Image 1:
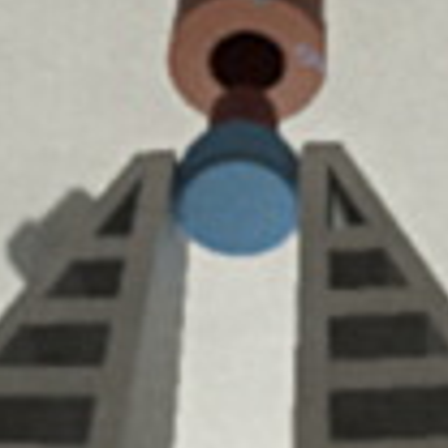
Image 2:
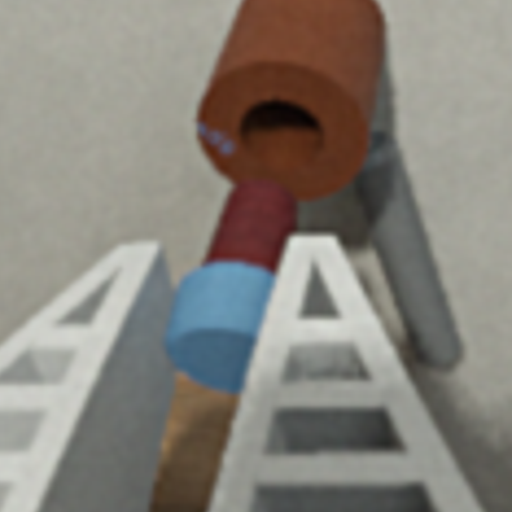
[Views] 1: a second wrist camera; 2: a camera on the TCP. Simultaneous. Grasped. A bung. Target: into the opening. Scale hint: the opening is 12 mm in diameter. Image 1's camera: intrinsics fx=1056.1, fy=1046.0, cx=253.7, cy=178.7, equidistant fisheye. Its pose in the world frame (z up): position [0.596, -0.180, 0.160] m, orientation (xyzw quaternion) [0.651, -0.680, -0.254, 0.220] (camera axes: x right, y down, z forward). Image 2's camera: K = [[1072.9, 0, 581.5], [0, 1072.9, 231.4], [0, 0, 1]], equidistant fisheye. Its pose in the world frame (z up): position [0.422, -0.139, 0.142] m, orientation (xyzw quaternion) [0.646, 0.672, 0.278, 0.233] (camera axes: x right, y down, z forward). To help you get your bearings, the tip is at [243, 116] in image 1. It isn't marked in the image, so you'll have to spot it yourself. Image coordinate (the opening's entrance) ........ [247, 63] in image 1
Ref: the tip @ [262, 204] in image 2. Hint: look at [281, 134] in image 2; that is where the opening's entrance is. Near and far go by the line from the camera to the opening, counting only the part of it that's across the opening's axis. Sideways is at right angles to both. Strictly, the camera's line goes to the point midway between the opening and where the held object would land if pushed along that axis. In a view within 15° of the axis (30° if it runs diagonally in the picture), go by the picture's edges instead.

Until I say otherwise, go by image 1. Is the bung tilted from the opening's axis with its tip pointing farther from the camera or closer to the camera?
farther
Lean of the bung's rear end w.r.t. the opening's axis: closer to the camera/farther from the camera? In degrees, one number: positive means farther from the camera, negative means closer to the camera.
-7
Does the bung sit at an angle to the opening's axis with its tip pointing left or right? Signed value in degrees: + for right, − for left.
0
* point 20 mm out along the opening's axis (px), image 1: [241, 143]
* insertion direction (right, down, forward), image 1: [0.03, -0.63, 0.77]
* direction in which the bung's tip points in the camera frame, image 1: [0.02, -0.53, 0.85]
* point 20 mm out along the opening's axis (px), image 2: [254, 234]
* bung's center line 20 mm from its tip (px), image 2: [234, 333]
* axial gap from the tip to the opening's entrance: 14 mm
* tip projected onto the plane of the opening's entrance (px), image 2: [281, 137]
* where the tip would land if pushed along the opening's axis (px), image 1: [247, 61]
